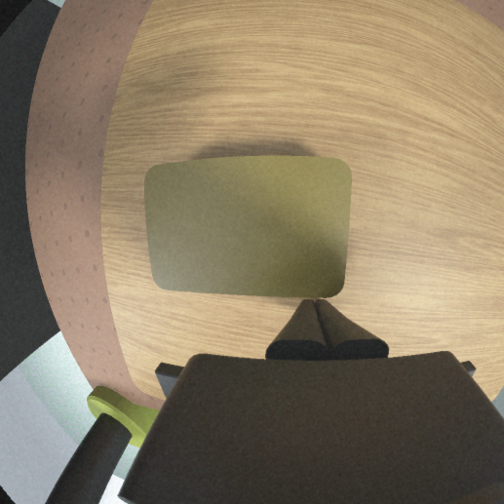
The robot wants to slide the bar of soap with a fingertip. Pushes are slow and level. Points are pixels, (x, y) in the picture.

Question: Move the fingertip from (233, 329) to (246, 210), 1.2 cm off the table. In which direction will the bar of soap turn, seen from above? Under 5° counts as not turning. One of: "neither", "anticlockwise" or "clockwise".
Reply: neither

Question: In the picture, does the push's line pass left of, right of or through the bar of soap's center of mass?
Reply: Through it

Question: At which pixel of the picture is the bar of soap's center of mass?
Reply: (244, 224)

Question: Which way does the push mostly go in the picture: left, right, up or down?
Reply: up
